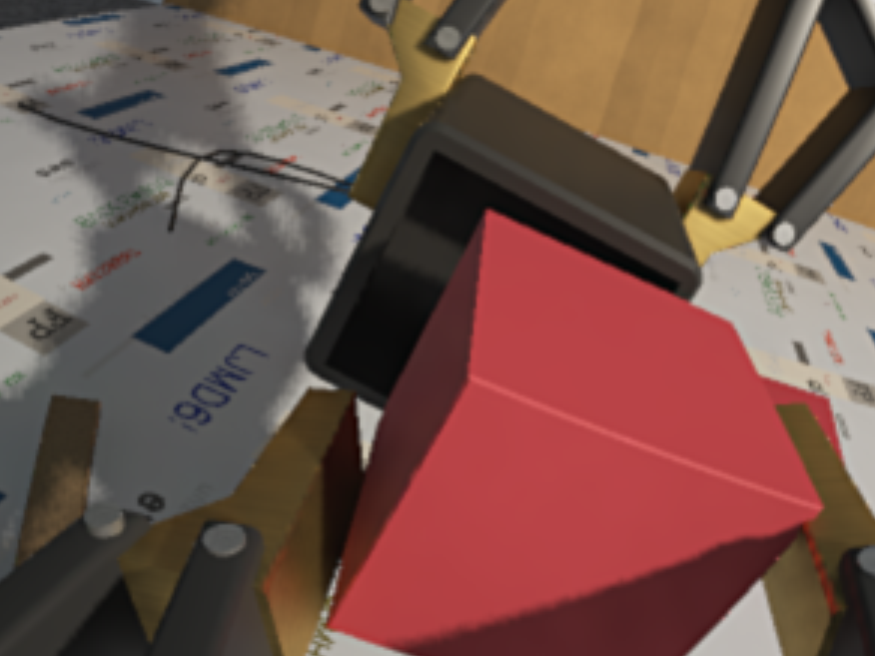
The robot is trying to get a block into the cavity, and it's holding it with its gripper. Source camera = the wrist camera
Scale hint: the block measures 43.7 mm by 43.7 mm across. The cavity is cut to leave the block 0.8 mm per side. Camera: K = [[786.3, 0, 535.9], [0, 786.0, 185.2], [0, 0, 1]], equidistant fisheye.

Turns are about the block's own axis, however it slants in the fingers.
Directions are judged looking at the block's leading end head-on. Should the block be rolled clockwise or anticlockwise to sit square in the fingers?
Clockwise
